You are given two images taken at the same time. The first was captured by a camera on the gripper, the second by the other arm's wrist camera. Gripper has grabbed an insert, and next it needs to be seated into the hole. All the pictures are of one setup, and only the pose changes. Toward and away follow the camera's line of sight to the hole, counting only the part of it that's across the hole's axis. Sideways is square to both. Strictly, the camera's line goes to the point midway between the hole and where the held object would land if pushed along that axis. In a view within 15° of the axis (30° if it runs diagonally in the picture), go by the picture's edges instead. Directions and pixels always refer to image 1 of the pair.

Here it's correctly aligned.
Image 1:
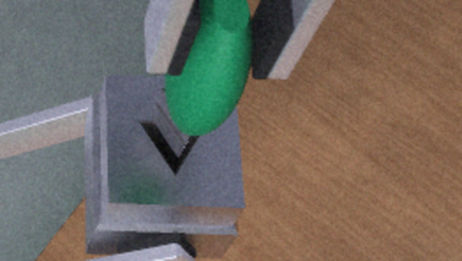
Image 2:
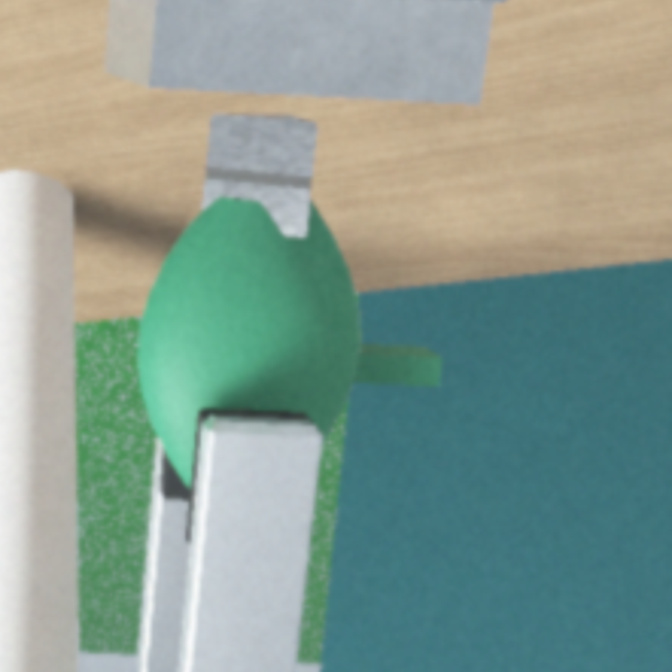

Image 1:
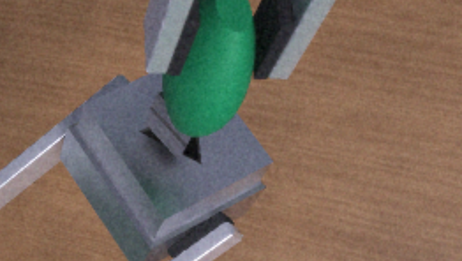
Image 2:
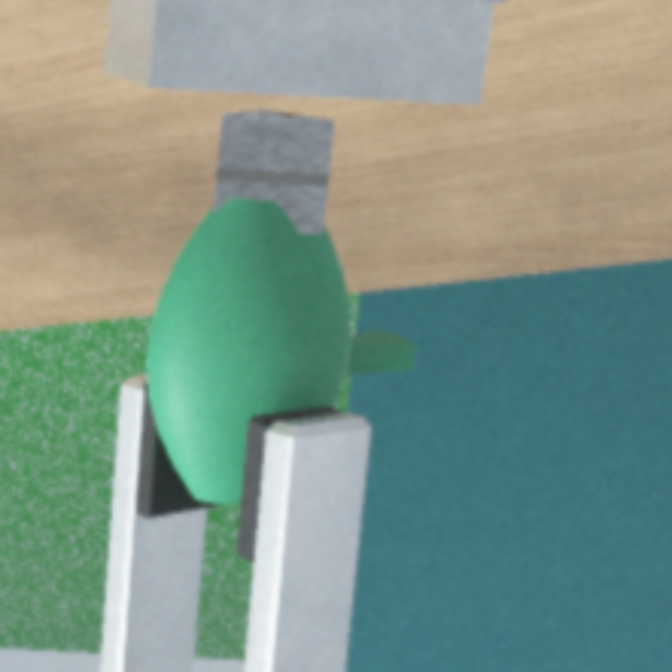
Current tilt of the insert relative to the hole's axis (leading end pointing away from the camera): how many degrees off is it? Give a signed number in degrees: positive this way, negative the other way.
0.0

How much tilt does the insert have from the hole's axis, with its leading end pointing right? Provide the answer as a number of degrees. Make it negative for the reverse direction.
0.0

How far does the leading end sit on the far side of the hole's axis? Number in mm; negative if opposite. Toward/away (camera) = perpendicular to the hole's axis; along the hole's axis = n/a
-2.6

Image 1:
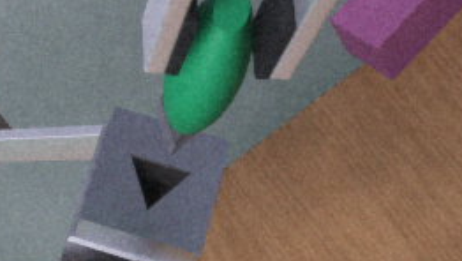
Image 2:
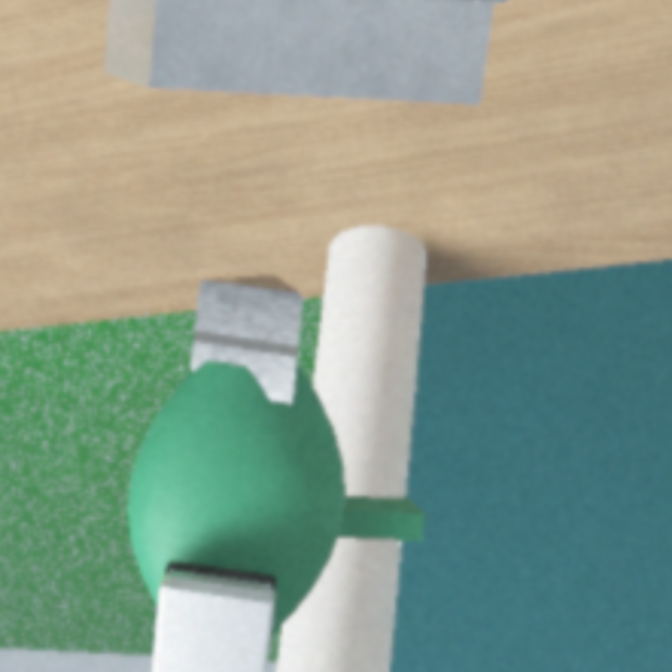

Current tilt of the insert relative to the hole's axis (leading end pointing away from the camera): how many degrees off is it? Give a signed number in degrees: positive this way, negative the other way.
0.0

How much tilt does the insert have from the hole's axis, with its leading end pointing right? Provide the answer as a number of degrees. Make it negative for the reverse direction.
0.0

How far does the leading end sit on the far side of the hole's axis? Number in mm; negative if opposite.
0.4

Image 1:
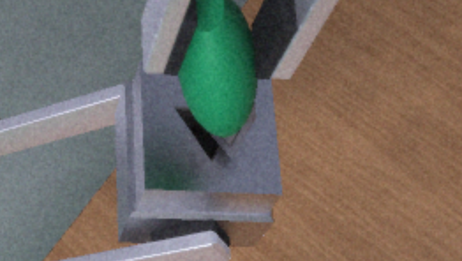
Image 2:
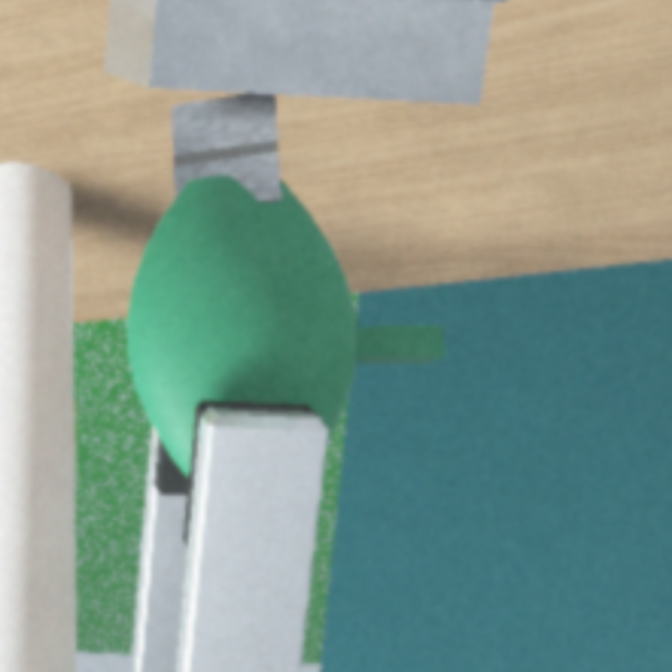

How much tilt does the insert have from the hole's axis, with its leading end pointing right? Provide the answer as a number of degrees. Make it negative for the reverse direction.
20.5

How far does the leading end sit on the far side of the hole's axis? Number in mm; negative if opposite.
-1.3

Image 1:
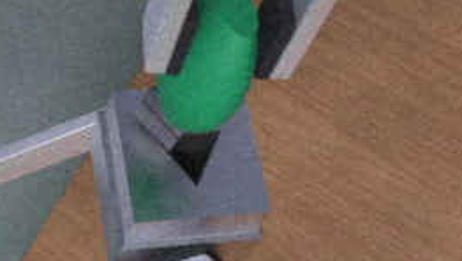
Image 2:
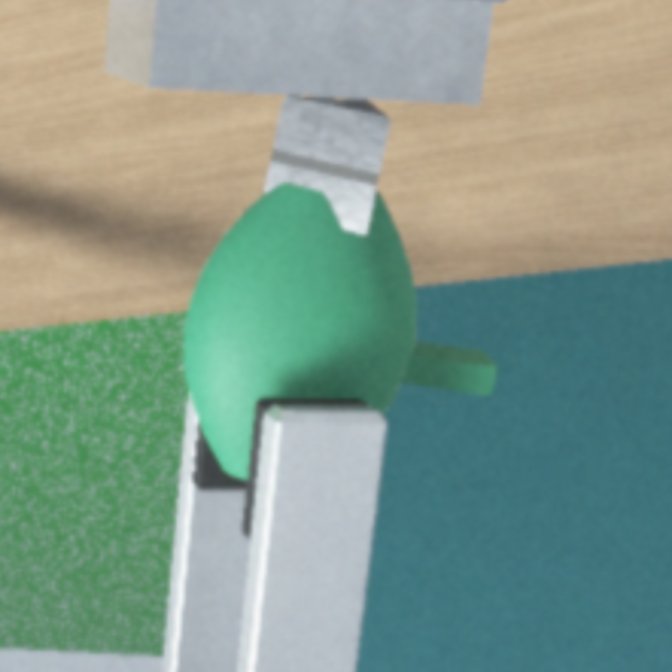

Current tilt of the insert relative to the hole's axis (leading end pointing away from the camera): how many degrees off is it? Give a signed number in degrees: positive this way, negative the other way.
0.0

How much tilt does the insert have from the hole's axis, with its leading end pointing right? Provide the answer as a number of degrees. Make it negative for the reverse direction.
-7.3

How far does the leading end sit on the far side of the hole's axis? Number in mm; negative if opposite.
2.2
